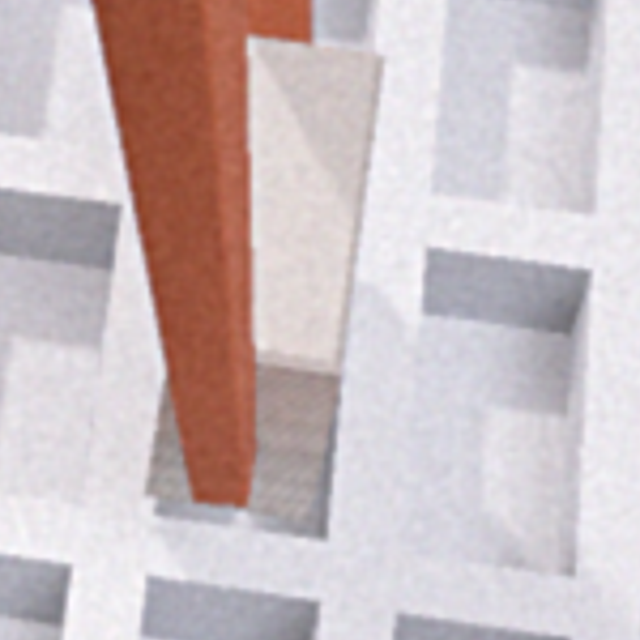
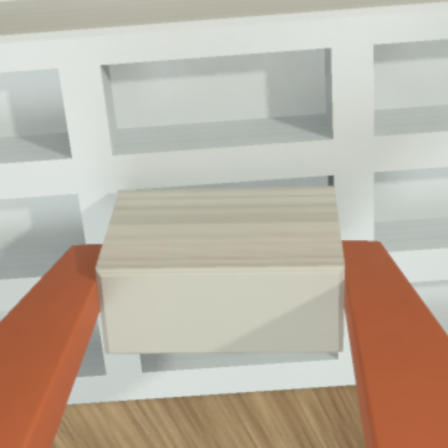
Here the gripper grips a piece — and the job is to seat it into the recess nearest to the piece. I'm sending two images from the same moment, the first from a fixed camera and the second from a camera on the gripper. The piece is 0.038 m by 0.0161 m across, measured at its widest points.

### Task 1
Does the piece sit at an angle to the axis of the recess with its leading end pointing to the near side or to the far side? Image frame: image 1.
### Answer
Far side

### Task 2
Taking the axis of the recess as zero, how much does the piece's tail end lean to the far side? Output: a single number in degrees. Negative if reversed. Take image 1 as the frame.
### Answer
-4

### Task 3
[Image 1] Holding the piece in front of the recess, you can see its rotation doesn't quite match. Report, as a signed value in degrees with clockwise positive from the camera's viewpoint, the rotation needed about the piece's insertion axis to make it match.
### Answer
-2 degrees

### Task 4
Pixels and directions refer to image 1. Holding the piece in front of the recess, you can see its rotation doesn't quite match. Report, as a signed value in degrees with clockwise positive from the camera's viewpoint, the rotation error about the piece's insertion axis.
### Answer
+2 degrees

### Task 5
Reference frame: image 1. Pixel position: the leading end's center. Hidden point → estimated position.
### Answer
[248, 356]

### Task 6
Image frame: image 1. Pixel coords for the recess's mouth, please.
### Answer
[257, 372]

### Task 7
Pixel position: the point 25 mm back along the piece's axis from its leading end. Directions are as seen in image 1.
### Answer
[277, 211]

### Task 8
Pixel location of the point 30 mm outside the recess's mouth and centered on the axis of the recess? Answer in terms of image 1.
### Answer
[301, 184]

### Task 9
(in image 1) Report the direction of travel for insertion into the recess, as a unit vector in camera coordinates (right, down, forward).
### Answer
[0.02, 0.56, 0.83]

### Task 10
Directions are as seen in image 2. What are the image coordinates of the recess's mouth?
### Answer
[228, 224]

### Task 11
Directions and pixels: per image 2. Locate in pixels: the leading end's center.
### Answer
[228, 225]

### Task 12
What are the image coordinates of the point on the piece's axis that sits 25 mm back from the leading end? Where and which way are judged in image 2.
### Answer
[221, 303]

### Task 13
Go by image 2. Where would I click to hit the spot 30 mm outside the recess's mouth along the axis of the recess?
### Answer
[233, 321]

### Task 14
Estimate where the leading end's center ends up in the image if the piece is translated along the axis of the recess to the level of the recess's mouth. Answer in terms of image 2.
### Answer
[227, 218]

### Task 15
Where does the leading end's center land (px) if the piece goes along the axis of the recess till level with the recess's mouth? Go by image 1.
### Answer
[244, 371]
